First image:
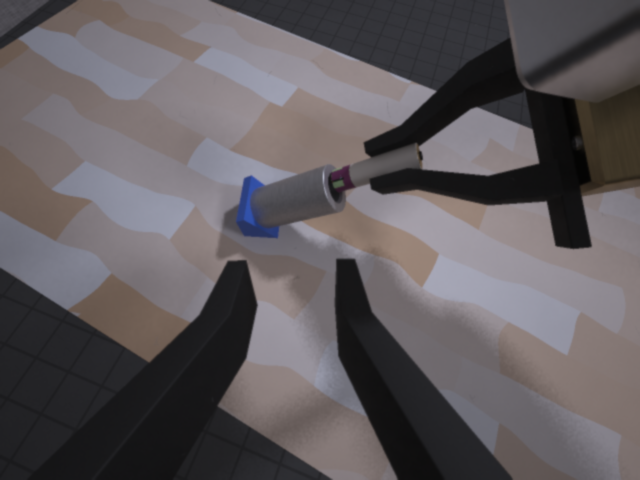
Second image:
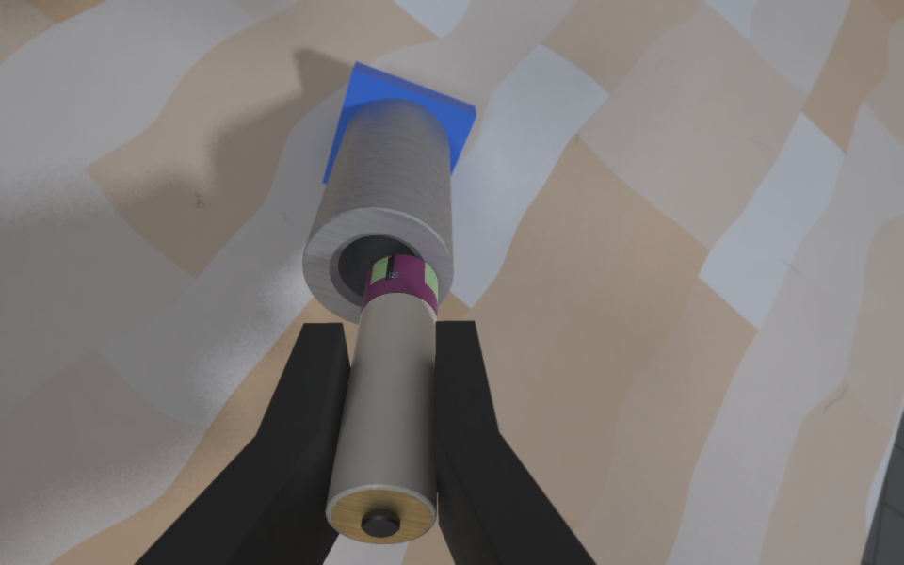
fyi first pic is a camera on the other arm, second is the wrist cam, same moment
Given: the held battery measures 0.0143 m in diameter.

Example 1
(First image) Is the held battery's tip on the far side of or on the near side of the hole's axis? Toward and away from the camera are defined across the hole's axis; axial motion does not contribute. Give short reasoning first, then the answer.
The first image: tip at [336, 181], hole at [335, 188]
The second image: tip at [402, 282], hole at [378, 274]
Let g be the gap along the axis, d the offset away from the first image's camera, and s the offset downward in the first image
s ≈ -3.9 mm
In the first image it looks 1.5 mm out along the axis: 0.92 g + 0.4 d + 0.01 s = 1.5
In the second image it looks 5.0 mm across the axis (right is positive): 0.46 d - 0.89 s = 5.0
Solving: g = 0.2 mm, d = 3.3 mm
Answer: Far side

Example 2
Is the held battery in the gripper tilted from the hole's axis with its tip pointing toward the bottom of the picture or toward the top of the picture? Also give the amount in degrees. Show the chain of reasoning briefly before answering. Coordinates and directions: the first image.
Tip at [336, 181]
50 mm back along its center line: [419, 156]
If it were straight, that would be at [419, 156]
The difference has a component of 0.4 px toward the top of the picture
At about 1.93 px/mm, that's 0.4 / 1.93 = 0.2 mm
Its back end leans asin(0.2 / 50) = 0° that way
Answer: 0°
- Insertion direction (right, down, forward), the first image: [-0.86, 0.15, 0.49]
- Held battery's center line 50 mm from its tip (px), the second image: [381, 518]
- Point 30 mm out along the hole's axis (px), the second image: [361, 390]
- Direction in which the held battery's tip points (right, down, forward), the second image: [-0.01, -0.61, 0.80]
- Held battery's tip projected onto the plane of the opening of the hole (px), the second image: [402, 281]
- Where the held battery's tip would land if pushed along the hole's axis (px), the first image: [336, 181]

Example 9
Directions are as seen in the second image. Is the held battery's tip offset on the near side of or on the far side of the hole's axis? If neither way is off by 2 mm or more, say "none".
none
